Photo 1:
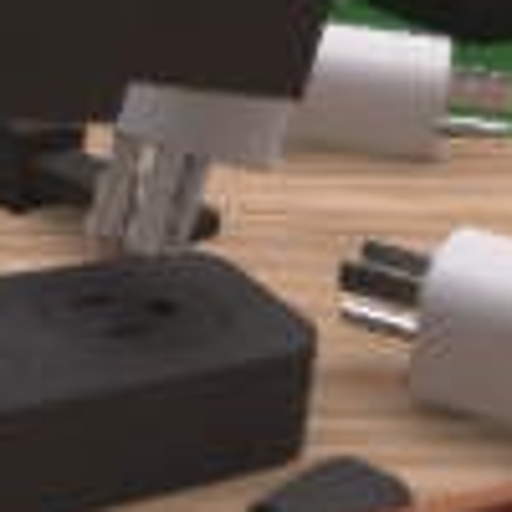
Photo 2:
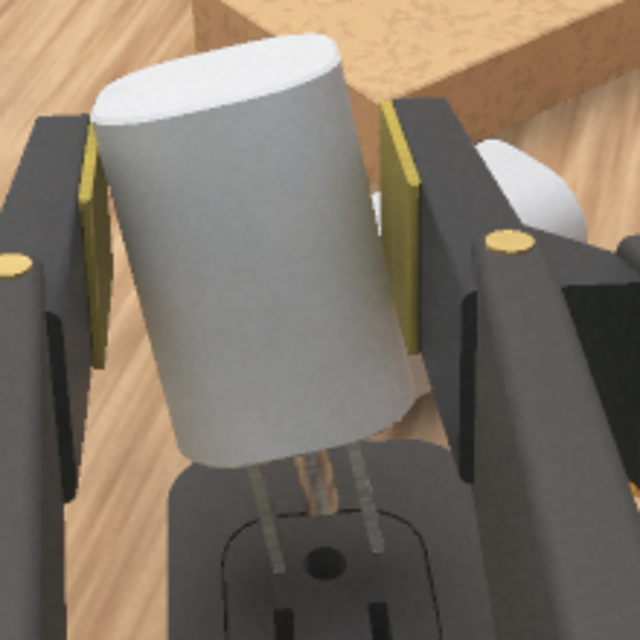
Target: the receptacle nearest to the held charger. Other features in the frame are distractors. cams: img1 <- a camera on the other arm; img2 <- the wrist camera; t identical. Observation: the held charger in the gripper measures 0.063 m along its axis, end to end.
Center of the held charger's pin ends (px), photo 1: (142, 251)
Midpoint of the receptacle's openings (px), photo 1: (132, 312)
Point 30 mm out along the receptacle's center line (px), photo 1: (147, 153)
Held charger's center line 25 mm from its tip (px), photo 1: (183, 114)
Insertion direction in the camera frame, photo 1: [-0.10, 0.93, 0.35]
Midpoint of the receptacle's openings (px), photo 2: (328, 597)
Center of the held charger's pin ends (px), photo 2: (326, 532)
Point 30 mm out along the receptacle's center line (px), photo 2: (323, 436)
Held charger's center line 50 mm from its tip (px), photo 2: (239, 176)
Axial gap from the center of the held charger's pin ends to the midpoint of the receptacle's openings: 12 mm
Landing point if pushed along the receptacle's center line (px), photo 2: (328, 592)
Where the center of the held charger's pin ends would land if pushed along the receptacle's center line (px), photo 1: (137, 311)
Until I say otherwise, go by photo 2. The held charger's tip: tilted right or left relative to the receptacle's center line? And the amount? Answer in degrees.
Right, 11°
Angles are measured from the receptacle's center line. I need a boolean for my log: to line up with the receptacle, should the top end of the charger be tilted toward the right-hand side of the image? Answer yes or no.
yes
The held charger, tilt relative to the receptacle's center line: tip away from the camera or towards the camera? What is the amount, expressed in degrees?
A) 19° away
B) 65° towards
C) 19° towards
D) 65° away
C
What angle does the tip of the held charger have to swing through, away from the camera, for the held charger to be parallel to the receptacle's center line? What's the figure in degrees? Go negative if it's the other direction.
19
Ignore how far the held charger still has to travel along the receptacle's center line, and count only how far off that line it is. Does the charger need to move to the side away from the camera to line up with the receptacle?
No
